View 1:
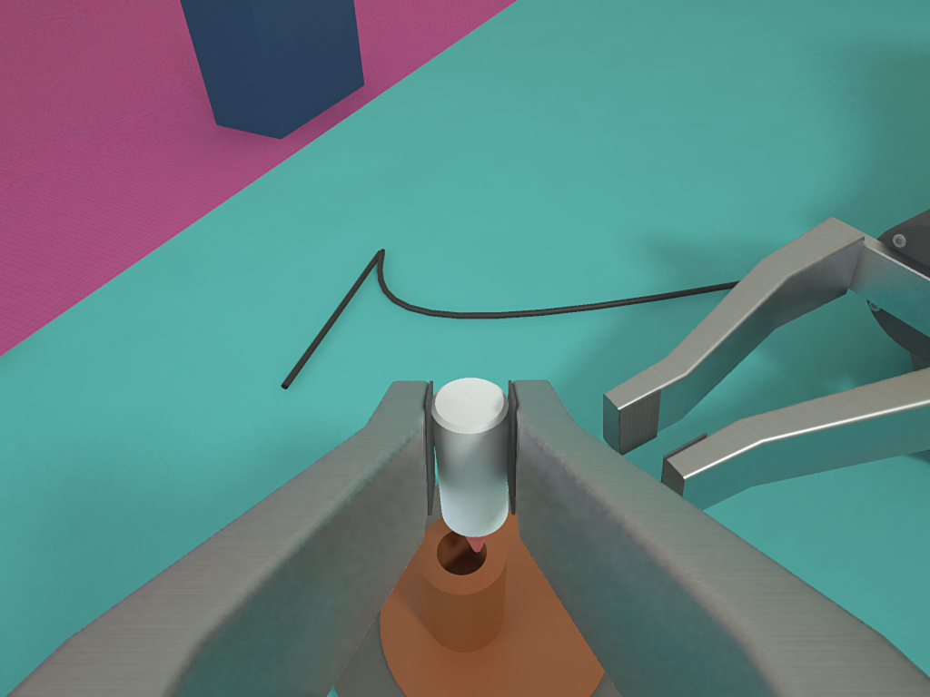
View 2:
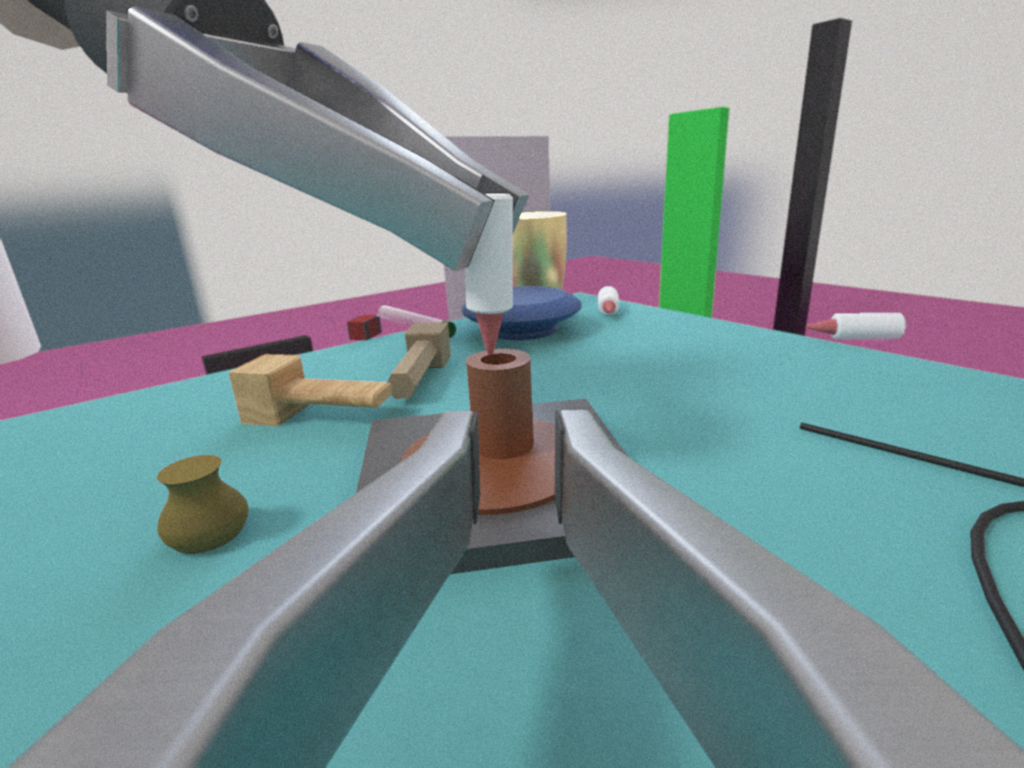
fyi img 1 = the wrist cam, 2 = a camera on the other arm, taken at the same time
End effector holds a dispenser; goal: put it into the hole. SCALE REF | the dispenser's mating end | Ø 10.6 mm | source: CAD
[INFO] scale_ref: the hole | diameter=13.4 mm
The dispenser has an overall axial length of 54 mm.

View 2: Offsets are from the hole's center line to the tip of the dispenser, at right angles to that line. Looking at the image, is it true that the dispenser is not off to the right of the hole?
Yes
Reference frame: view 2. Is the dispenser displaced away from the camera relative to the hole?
No
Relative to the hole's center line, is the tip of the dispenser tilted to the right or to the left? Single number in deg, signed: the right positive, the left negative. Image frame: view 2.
-3
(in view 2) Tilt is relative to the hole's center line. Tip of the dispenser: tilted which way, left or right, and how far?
3° to the left
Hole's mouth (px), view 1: [461, 551]
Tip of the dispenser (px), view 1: [477, 548]
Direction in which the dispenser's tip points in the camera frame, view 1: [0.04, 0.76, 0.65]
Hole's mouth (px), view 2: [498, 358]
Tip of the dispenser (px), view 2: [490, 353]
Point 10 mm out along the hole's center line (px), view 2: [496, 332]
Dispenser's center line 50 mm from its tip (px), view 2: [488, 209]
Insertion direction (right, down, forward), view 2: [0.05, 0.93, 0.36]
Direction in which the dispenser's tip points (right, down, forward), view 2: [0.00, 0.93, 0.36]
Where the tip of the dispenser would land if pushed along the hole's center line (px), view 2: [490, 362]
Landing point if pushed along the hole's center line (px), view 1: [477, 554]
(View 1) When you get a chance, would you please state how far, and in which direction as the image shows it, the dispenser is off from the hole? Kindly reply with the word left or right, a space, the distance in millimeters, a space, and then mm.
right 4.1 mm
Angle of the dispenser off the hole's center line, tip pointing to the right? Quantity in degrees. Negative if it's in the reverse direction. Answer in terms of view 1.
1
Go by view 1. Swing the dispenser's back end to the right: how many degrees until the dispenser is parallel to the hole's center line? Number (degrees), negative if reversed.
1
